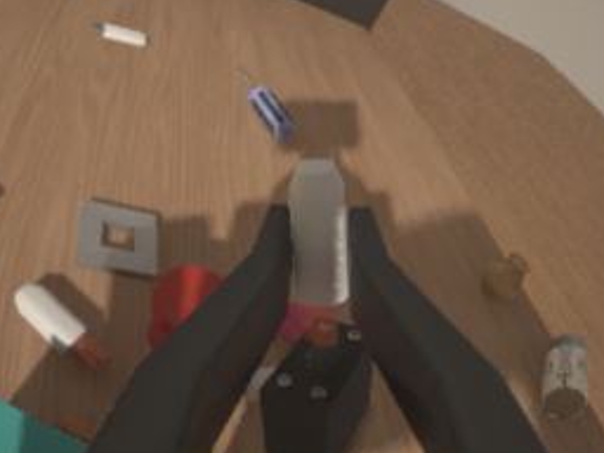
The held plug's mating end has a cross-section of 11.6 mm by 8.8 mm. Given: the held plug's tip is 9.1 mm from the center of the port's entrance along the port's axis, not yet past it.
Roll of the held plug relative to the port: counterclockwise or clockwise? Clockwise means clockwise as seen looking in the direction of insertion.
counterclockwise

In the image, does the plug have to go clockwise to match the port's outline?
Yes.

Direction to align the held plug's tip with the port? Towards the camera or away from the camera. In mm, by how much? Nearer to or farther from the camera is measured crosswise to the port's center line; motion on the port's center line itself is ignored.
0.2 mm towards

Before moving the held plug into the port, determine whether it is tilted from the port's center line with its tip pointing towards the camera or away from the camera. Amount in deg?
3.8° towards

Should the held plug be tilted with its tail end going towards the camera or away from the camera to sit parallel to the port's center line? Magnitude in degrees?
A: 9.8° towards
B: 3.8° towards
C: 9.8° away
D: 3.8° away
B

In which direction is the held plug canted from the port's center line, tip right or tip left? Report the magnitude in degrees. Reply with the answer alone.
3.9° right
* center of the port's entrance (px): x=325, y=357
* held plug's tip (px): x=325, y=334
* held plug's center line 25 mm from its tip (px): x=320, y=258
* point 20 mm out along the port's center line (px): x=326, y=304
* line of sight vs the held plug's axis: 53.8°
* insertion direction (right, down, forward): [-0.05, 0.96, 0.26]
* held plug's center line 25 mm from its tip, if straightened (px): x=327, y=261
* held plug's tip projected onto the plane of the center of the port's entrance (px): x=325, y=357
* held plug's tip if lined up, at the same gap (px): x=325, y=334
